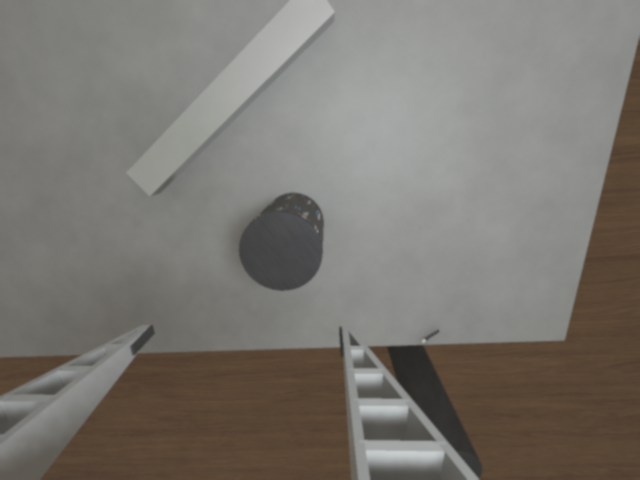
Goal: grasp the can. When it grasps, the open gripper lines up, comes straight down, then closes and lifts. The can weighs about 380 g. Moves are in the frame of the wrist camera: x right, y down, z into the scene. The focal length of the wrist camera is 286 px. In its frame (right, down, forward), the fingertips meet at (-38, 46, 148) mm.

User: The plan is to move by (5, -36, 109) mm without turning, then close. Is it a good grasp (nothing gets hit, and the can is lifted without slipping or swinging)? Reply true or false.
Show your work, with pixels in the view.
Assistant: Open fingertips: (230, 251) and (337, 250)
Their height above the table: 105 mm
Way in: clear.
The fingers overlap it by 5 mm from their tips.
Width at the pads: 73 mm
Once gripped, the pads press on it head-on.
Weight: about 380 g
Center of mass: (288, 235), 3 mm horizontally from the middle of where it's gripped
The pads can hold that.
Answer: true
